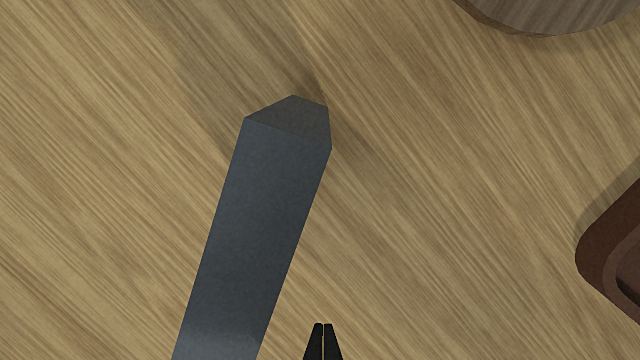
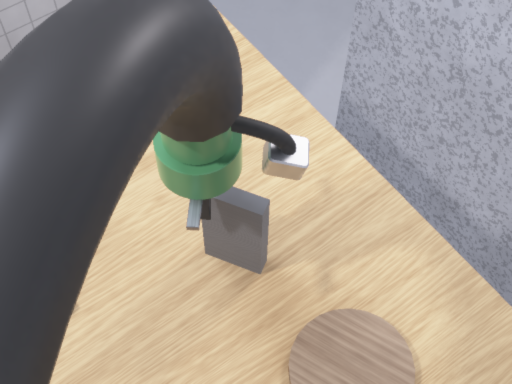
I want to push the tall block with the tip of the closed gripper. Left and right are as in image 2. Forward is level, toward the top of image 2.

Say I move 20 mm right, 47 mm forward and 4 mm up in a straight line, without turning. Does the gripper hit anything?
Yes
